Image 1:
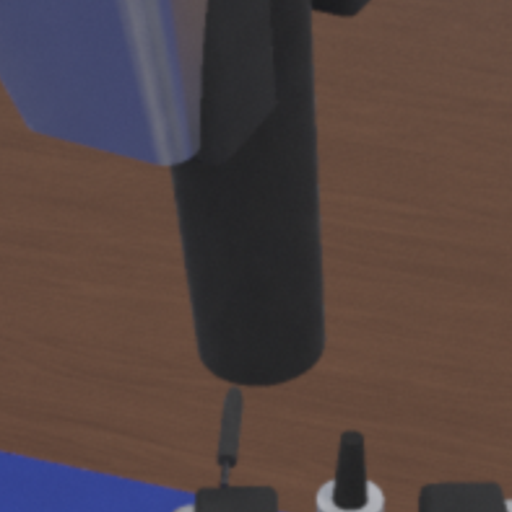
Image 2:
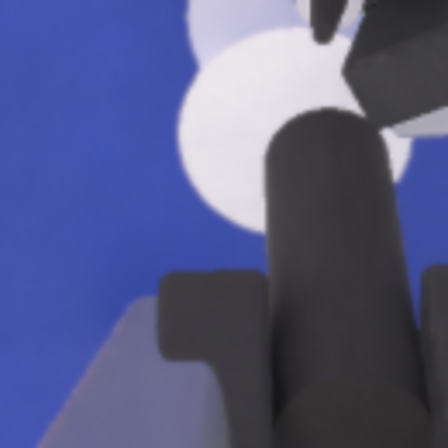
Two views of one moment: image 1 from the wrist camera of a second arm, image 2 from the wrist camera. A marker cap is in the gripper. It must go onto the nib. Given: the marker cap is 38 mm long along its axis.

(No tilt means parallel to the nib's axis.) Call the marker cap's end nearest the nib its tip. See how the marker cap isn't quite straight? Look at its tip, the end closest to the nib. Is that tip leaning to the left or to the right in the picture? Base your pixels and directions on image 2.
Left

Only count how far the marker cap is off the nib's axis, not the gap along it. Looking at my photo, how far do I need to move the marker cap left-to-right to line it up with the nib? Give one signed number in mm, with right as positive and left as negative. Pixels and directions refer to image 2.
-2 mm

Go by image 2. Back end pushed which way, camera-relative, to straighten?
Away from the camera.

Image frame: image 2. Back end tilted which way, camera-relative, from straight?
Toward the camera.

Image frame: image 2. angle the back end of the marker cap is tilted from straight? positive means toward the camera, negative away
+2°

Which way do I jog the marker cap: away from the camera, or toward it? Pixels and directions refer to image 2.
toward

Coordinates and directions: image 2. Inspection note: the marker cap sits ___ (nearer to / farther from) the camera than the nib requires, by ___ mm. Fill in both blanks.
Farther from, 8 mm
